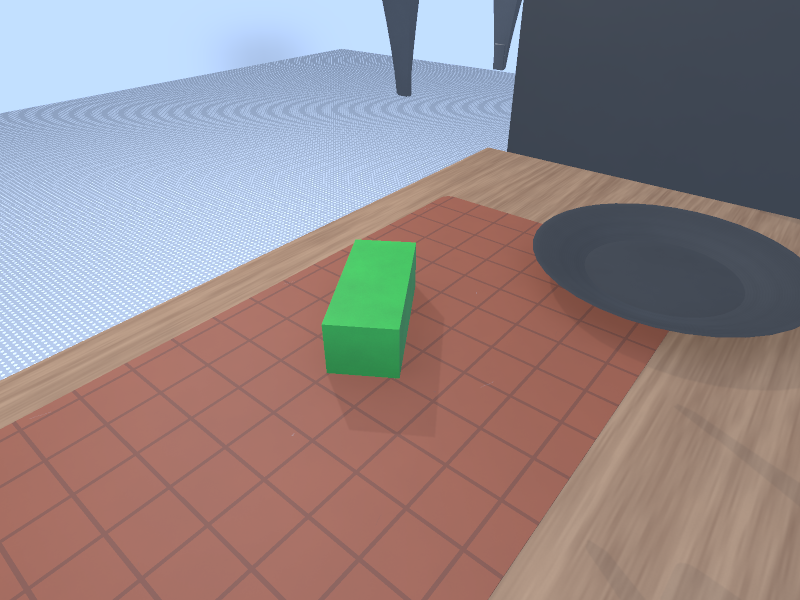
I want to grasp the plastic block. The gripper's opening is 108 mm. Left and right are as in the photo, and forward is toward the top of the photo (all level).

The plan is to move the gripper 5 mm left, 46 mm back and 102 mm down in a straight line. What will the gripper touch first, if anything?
Nothing
